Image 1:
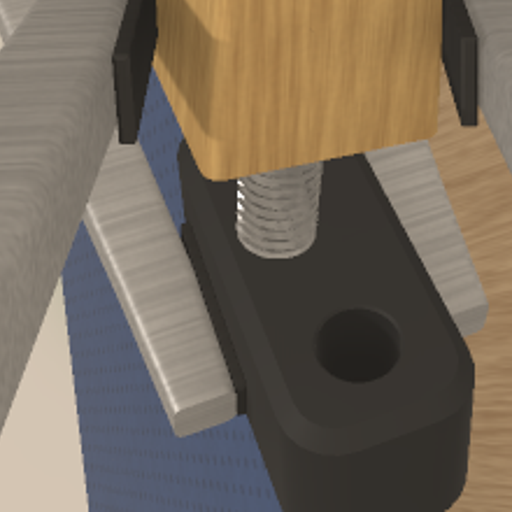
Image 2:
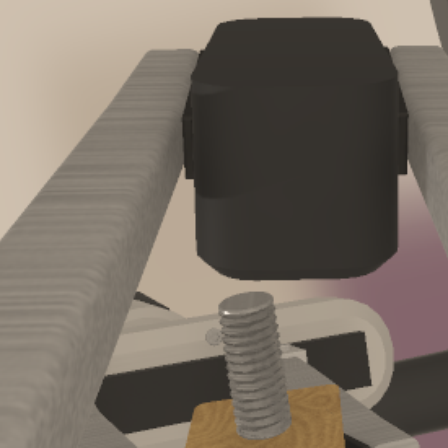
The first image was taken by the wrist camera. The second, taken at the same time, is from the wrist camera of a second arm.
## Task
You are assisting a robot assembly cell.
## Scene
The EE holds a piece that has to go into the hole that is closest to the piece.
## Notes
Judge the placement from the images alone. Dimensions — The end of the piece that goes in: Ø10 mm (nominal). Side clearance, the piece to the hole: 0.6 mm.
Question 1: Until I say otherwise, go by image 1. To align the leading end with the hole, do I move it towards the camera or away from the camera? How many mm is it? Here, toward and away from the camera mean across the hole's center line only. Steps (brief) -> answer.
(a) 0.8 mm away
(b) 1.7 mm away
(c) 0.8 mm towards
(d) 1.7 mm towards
Image 1: leading end at (276, 232), hole at (358, 342)
Image 2: leading end at (245, 300), hole at (294, 173)
Let g be the gap along the axis, d the offset away from image 1's camera, and s the offset to the right in image 1
s ≈ -9.8 mm
In image 1 it looks 12.9 mm out along the axis: 0.57 g + 0.82 d + 0.04 s = 12.9
In image 2 it looks 21.4 mm out along the axis: 0.96 g + 0.28 d - 0.09 s = 21.4
Solving: g = 20.9 mm, d = 1.7 mm
Final answer: d
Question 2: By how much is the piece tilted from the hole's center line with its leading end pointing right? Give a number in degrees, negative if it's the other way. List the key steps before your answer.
Leading end at (276, 232)
30 mm back along its center line: (289, 28)
If it were straight, that would be at (264, 52)
The difference has a component of 24.9 px right
At about 9.16 px/mm, that's 24.9 / 9.16 = 2.7 mm
Its tail end leans asin(2.7 / 30) = 5° that way, so its leading end points left
Final answer: -5
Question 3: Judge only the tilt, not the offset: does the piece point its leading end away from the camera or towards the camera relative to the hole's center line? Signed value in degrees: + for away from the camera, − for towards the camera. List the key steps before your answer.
If it were straight, the piece would be seen about 39° from end-on
It's seen about 47° from end-on
Its tail end leans 47 - 39 = 8° away from the camera, so its leading end points towards the camera
Final answer: -8
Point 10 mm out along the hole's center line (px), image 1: (358, 295)
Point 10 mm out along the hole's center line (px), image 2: (295, 228)
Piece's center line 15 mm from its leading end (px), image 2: (258, 385)
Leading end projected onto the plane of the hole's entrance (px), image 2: (242, 182)
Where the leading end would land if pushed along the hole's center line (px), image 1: (282, 335)
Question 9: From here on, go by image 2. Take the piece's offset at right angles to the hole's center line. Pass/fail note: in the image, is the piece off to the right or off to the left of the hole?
Off to the left
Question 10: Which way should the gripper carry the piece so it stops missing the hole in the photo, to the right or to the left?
It should carry it to the right.
